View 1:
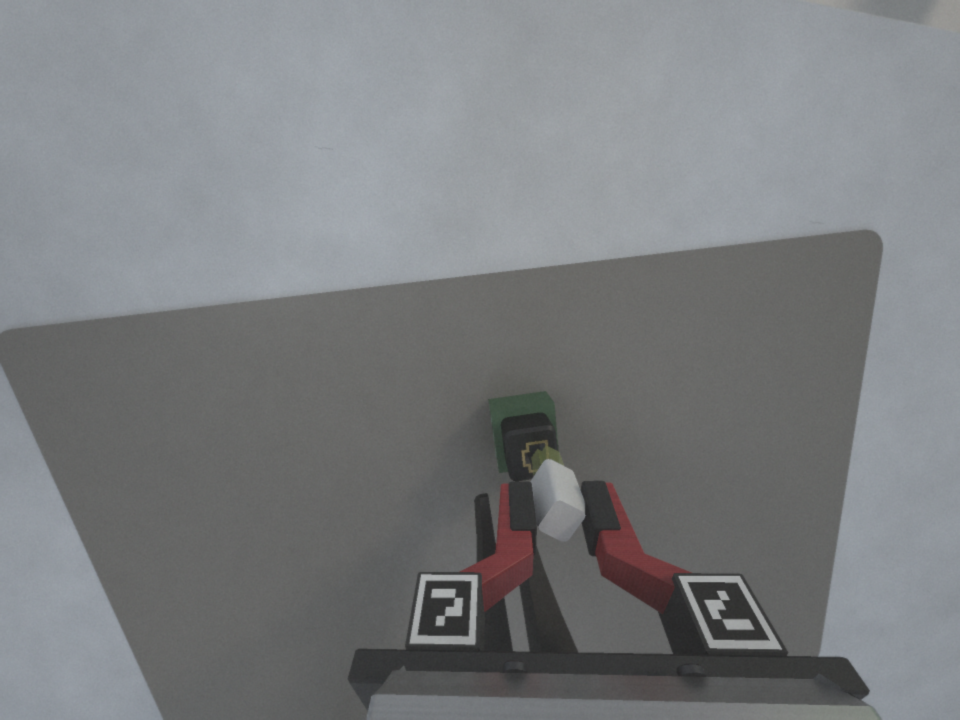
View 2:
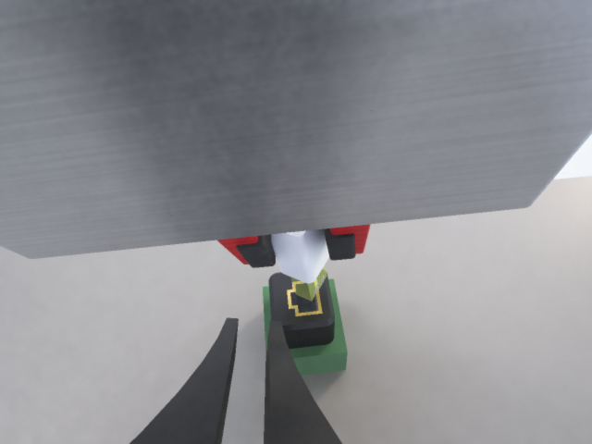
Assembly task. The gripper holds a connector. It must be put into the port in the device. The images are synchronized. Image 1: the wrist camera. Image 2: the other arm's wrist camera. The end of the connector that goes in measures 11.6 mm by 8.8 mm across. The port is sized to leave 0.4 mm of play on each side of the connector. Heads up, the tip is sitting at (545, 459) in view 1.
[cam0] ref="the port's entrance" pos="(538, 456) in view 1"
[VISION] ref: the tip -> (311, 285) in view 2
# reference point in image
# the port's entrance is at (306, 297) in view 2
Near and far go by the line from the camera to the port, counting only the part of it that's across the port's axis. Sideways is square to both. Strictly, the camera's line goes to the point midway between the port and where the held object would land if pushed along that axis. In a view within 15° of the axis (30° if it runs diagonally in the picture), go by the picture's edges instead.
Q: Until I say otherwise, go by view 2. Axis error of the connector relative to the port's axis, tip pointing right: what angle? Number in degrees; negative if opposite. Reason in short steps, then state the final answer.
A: Tip at (311, 285)
30 mm back along its center line: (299, 233)
If it were straight, that would be at (308, 232)
The difference has a component of 9.5 px left
At about 3.25 px/mm, that's 9.5 / 3.25 = 2.9 mm
Its tail end leans asin(2.9 / 30) = 6° that way, so its tip points right
Answer: 6
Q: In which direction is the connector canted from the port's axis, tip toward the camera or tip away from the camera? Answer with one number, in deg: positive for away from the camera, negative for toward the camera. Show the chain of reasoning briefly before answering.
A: If it were straight, the connector would be seen about 32° from end-on
It's seen about 32° from end-on
Its tail end leans 32 - 32 = 0°
Answer: 0
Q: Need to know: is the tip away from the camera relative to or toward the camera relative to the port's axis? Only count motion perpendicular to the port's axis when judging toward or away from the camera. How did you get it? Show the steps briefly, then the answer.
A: View 2: tip at (311, 285), port at (306, 297)
View 1: tip at (545, 459), port at (538, 456)
Let g be the gap along the axis, d the offset away from view 2's camera, and s the offset to the right in view 2
s ≈ 2.0 mm
In view 2 it looks 4.1 mm out along the axis: 0.51 g + 0.86 d - 0.01 s = 4.1
In view 1 it looks 2.1 mm out along the axis: 0.52 g - 0.81 d + 0.28 s = 2.1
Solving: g = 5.4 mm, d = 1.6 mm
Answer: away
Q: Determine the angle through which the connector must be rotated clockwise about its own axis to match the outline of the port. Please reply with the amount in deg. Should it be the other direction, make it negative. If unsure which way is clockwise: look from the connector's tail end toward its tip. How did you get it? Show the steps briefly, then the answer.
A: Across its tip, its midline runs from (301, 281) to (322, 289)
Matched to the port, that would run from (299, 287) to (323, 283)
So it's rolled about 36° clockwise
Answer: -36
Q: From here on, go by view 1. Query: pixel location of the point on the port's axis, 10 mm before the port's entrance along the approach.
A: (543, 468)
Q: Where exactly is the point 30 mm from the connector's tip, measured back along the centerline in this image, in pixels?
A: (557, 504)
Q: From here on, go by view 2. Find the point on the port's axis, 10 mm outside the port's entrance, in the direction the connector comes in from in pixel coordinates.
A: (305, 282)
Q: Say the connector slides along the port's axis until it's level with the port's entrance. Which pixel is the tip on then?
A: (311, 293)
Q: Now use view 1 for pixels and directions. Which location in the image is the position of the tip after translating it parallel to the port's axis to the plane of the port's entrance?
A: (542, 452)
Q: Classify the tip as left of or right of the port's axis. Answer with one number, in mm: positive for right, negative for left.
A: 2.4
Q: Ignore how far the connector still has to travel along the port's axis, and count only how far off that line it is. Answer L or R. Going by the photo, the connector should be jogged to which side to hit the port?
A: L
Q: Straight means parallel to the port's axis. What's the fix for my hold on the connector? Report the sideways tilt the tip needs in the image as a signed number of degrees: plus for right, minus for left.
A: -5°
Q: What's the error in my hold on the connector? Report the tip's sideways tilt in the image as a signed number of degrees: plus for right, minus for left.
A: 5°
